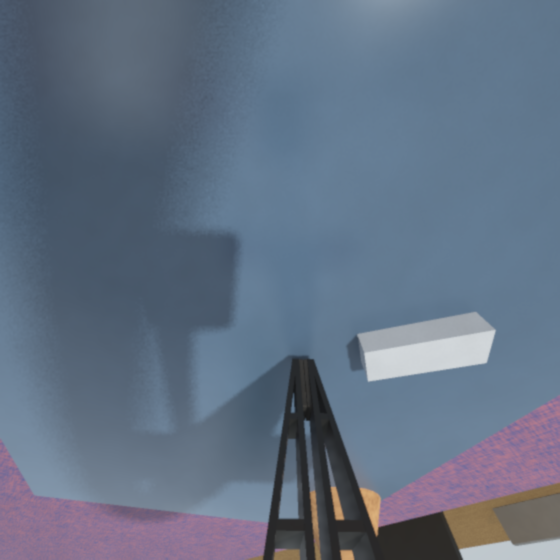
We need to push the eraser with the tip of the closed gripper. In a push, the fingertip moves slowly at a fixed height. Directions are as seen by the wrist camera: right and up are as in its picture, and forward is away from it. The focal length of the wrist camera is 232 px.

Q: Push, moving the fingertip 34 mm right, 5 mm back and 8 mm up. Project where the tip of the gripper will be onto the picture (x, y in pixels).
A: [373, 354]

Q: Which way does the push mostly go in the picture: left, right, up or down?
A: right

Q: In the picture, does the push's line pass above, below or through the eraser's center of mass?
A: Through it

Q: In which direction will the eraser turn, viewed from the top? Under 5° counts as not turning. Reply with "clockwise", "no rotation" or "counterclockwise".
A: no rotation

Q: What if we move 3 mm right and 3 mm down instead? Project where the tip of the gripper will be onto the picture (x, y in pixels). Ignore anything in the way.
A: [308, 372]

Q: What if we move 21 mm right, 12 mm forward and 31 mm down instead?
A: [338, 413]
